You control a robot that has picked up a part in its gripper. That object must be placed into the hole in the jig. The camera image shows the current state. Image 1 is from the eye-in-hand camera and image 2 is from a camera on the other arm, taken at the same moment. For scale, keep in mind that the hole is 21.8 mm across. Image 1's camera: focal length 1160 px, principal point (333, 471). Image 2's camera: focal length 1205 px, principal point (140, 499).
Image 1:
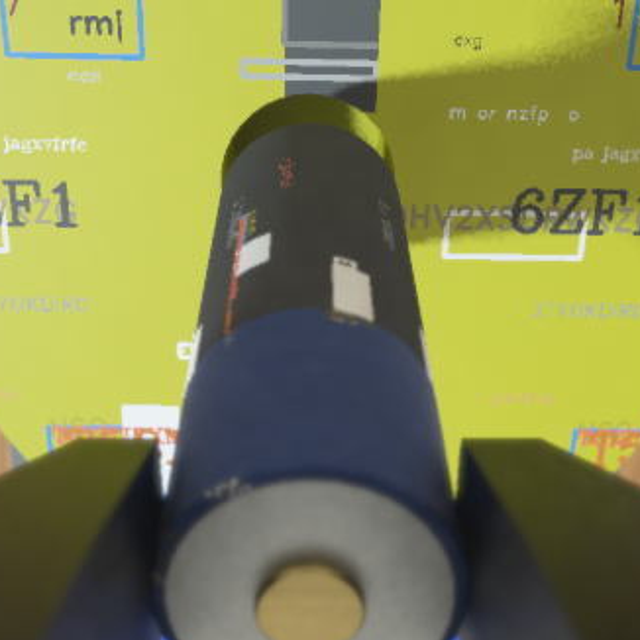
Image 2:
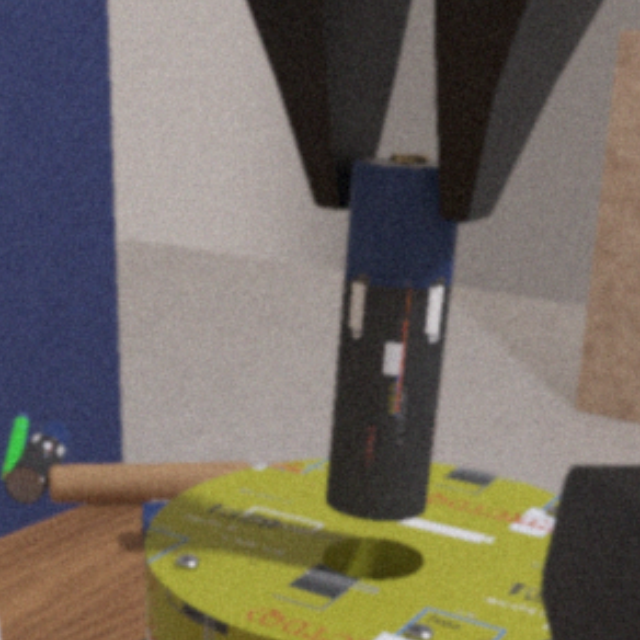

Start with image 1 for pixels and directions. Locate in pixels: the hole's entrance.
(308, 183)

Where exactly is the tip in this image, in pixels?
(310, 212)

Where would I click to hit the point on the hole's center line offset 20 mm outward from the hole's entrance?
(310, 234)

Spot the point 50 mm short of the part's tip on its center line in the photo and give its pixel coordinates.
(310, 440)

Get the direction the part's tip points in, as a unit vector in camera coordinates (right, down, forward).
[-0.02, -0.55, 0.84]

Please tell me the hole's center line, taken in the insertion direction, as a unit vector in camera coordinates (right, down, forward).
[-0.04, -0.50, 0.87]

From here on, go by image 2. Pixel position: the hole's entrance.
(372, 558)

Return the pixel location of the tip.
(375, 505)

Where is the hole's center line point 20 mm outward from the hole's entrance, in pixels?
(377, 471)

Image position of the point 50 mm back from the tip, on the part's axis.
(398, 267)

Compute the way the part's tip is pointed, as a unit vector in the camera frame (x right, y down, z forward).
[-0.03, 0.94, 0.35]

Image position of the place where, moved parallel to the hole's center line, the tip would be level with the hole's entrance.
(372, 558)

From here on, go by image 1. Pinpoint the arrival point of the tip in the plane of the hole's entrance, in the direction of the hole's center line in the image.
(308, 182)

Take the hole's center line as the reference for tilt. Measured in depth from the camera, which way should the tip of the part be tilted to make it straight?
Away from the camera

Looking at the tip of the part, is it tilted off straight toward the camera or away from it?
Toward

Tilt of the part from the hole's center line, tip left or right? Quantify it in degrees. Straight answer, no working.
Right, 1.2°

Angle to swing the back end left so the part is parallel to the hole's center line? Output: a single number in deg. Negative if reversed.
-1.2
